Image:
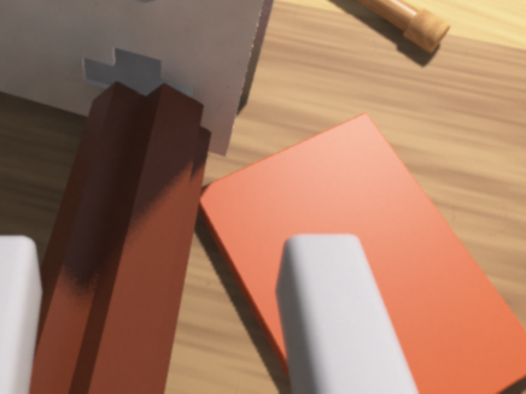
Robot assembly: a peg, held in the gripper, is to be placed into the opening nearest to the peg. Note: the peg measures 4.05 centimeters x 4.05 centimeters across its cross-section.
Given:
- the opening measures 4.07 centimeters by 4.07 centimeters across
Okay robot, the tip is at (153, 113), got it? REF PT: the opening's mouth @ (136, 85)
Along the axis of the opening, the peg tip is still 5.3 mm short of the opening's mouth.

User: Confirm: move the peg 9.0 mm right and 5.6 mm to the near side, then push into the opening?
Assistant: Not yet. That move goes the wrong way. Tilt the peg's rear end 5 degrees left and 5 degrees to the far side, pivoting on its tip. Twist it 30 degrees counterclockwise, as seen from its rear end. Move the peg 9.0 mm left and 5.6 mm to the near side. Then guide it straight in.
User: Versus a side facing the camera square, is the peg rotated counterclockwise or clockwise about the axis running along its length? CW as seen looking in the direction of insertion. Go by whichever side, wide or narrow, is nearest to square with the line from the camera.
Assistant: Clockwise
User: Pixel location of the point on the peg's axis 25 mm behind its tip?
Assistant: (137, 175)
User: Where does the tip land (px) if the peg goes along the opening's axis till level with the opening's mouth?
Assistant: (157, 100)
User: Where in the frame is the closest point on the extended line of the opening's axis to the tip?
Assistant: (131, 97)
